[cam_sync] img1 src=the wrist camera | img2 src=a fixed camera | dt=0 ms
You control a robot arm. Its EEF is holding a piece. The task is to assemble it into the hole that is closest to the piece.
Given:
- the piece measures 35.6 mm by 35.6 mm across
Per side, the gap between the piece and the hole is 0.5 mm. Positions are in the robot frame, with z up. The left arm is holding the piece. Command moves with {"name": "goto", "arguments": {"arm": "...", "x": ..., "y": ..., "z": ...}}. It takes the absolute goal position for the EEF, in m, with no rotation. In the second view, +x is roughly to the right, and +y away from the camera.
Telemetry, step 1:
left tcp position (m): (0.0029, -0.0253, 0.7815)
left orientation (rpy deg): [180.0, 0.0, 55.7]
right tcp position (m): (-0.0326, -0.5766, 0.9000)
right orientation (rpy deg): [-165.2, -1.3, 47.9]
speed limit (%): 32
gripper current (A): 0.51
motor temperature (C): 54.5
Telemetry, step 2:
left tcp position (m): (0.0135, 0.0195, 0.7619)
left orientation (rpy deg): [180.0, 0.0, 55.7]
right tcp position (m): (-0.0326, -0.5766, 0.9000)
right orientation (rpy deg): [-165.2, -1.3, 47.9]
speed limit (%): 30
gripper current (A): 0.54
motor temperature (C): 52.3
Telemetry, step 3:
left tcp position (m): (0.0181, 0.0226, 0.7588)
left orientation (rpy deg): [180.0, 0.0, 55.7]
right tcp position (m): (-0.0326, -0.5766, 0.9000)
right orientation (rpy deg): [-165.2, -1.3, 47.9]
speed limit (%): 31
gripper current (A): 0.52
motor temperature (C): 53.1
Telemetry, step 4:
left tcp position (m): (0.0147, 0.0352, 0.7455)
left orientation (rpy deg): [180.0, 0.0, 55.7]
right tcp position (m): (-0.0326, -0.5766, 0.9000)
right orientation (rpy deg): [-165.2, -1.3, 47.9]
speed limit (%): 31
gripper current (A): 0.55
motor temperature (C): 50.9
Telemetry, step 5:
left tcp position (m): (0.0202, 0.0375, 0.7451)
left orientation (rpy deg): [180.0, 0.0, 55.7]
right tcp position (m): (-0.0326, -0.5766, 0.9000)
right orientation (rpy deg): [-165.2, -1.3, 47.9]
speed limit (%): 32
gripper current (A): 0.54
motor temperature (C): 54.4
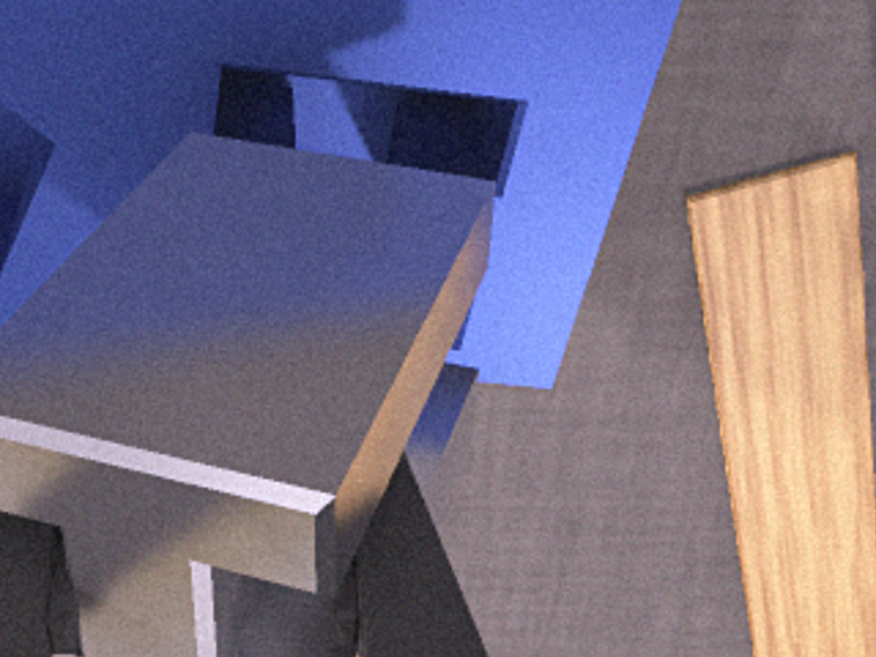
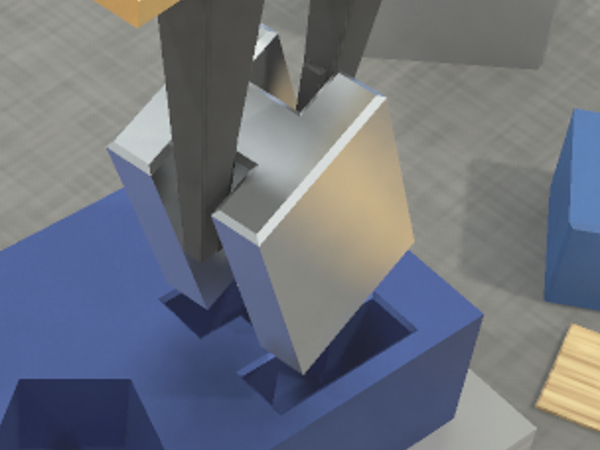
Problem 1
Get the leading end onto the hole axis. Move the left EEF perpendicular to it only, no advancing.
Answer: {"name": "goto", "arguments": {"arm": "left", "x": 0.0215, "y": 0.0388, "z": 0.7451}}

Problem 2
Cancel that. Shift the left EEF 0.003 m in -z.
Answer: {"name": "goto", "arguments": {"arm": "left", "x": 0.0202, "y": 0.0375, "z": 0.7421}}
